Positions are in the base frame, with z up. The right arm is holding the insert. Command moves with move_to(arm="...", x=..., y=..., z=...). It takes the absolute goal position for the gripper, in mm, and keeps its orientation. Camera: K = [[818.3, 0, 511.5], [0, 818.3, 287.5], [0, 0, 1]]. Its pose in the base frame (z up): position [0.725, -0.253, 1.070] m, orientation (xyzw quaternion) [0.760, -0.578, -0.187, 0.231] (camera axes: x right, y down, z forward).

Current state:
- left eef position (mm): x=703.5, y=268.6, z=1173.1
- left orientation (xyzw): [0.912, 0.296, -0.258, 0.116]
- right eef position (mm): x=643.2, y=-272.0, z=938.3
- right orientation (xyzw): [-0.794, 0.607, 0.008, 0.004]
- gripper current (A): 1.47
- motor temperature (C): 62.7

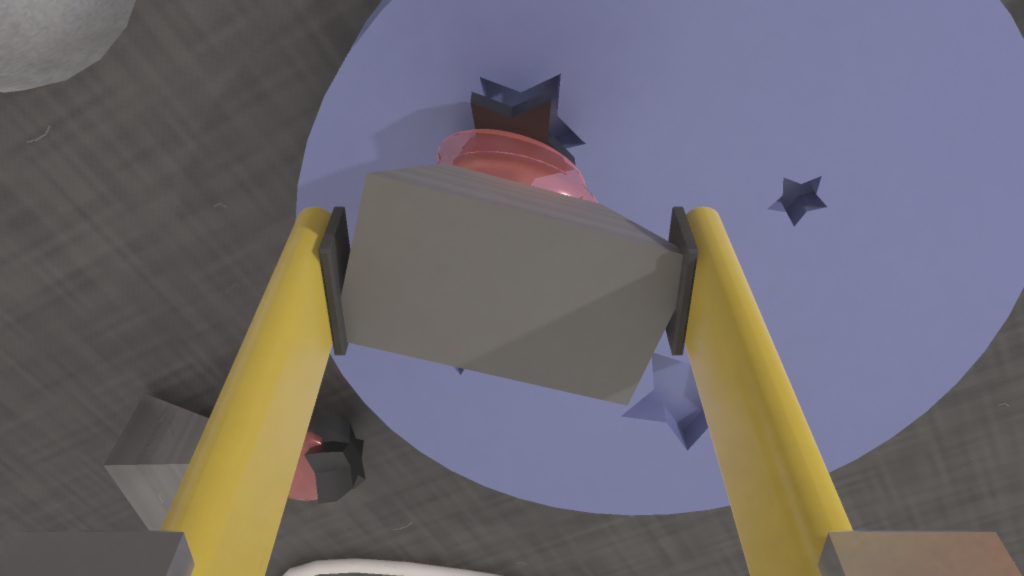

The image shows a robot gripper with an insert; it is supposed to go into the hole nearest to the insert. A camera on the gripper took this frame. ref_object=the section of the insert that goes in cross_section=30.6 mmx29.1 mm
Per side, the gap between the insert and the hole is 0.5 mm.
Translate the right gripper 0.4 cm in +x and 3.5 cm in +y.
move_to(arm="right", x=647.2, y=-237.0, z=938.3)

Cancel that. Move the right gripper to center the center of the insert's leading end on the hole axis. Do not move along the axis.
move_to(arm="right", x=643.8, y=-274.2, z=938.3)
